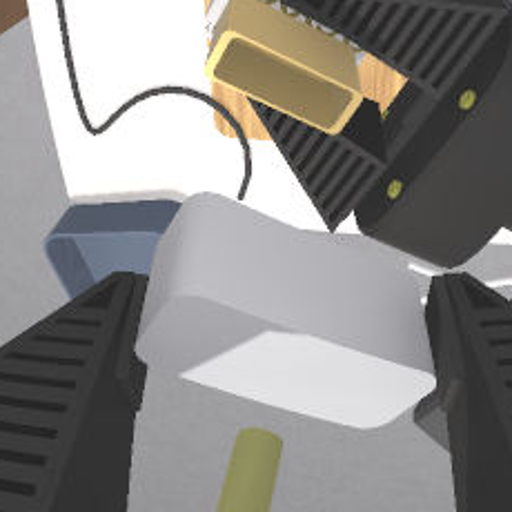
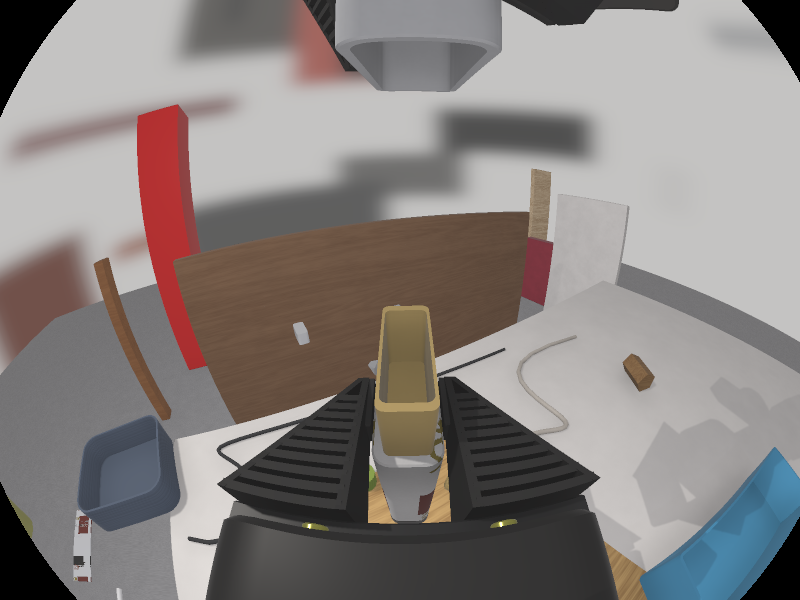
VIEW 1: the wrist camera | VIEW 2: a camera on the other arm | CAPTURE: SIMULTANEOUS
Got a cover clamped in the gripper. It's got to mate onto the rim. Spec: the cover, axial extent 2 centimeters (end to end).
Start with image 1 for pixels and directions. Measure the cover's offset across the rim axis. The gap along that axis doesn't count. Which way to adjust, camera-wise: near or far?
Far.

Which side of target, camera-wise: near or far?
Near.

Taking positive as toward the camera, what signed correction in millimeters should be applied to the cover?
-1.6 mm

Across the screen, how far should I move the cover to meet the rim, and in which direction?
1.9 mm to the left

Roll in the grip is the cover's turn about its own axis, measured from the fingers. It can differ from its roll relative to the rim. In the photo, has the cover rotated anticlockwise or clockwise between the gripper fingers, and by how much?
It has rotated 30° clockwise between the fingers.

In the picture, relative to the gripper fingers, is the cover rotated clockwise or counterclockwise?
It's rotated clockwise.

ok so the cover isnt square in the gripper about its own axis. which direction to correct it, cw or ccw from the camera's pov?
ccw

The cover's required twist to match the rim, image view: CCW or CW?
CCW

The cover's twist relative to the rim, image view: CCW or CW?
CW

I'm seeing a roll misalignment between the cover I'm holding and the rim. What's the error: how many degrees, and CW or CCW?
2° CW
